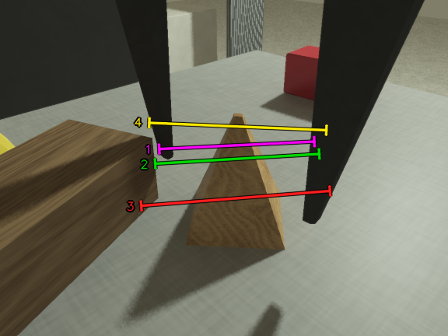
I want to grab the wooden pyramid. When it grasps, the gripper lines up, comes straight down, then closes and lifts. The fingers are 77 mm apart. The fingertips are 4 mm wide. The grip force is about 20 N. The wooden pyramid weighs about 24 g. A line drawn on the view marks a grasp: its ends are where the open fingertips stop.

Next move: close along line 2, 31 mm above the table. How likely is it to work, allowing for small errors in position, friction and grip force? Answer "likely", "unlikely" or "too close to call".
likely
